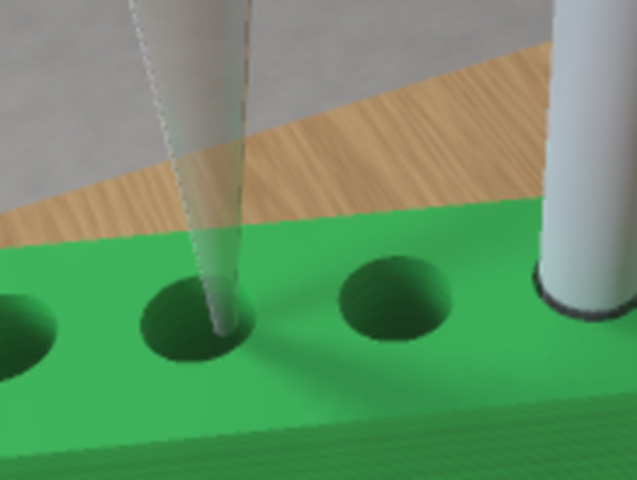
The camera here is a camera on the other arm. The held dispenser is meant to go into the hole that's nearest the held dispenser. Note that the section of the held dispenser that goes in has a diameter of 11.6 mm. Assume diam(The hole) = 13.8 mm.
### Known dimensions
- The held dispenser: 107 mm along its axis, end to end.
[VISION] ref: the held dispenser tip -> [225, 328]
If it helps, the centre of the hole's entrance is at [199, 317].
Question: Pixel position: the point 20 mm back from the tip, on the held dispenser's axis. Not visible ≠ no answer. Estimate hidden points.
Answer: [213, 207]
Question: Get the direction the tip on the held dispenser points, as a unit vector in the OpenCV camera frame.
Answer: [-0.06, 0.67, 0.74]
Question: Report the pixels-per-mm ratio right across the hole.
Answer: 8.6
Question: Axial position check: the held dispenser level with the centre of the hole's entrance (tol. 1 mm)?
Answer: yes
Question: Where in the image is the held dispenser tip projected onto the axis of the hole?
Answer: [198, 315]
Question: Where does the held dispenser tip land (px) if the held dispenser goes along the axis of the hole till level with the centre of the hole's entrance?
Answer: [225, 330]
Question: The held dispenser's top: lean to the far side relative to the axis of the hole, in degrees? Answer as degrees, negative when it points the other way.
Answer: -3.2
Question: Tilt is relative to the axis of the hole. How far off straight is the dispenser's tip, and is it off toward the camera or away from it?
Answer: 3.2°, away from the camera
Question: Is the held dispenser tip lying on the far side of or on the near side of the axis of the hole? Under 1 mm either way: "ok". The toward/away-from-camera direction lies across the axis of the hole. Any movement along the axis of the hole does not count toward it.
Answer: near side
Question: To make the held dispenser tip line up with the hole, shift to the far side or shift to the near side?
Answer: far side
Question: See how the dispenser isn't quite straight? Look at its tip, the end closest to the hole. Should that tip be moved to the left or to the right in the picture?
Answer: Right
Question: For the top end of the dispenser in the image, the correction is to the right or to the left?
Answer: left
